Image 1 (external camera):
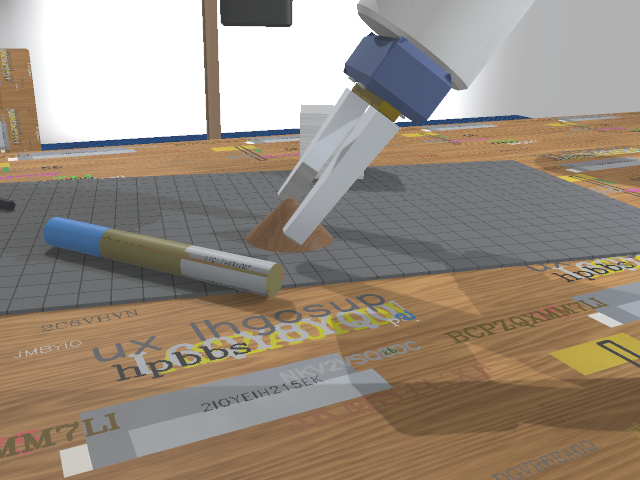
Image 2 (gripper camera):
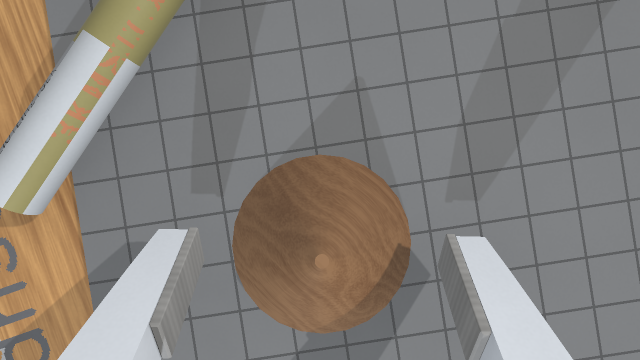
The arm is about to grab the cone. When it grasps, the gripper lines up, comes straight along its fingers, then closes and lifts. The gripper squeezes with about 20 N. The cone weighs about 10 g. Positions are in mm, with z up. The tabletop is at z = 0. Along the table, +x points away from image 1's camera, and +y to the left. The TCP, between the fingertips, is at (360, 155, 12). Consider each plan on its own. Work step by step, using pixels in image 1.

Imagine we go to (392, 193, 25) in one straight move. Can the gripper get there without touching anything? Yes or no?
Path of the gripper's tip: (287, 217) to (229, 181)
Height above the table: 12 mm to 25 mm
Nothing is in the way.
Answer: Yes

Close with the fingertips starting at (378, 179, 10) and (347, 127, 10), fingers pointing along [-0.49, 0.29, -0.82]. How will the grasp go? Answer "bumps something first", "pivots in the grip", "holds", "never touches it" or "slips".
Open fingertips: (249, 211) and (337, 228)
Their height above the table: 10 mm
Way in: clear.
The fingers overlap it by 10 mm from their tips.
They meet a corner or a slope.
That's too steep for friction to hold.
Answer: slips

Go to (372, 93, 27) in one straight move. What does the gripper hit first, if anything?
Path of the gripper's tip: (287, 217) to (394, 190)
Height above the table: 12 mm to 27 mm
Nothing is in the way.
Answer: Nothing

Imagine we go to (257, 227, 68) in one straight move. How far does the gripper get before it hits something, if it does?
Path of the gripper's tip: (287, 217) to (94, 158)
Height above the table: 12 mm to 68 mm
Nothing is in the way.
Answer: All the way
